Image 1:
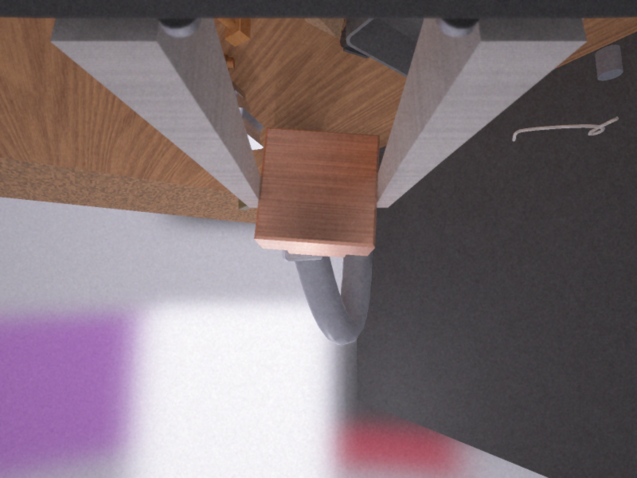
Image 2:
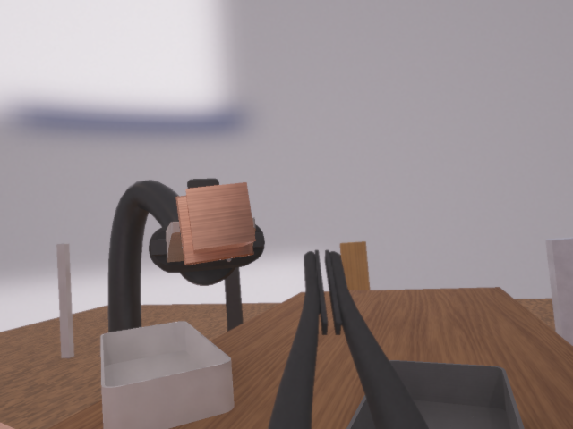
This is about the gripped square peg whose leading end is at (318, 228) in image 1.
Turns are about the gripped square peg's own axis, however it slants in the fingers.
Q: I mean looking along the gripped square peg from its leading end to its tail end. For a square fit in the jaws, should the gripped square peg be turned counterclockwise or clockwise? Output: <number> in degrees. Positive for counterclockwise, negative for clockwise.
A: -4.2
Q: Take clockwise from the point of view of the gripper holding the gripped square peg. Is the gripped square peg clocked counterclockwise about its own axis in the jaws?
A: No
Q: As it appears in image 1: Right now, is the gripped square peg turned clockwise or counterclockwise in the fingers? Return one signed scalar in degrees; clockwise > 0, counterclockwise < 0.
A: 4.2
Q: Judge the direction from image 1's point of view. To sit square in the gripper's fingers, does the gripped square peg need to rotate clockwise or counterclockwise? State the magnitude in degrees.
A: Counterclockwise, 4.2°
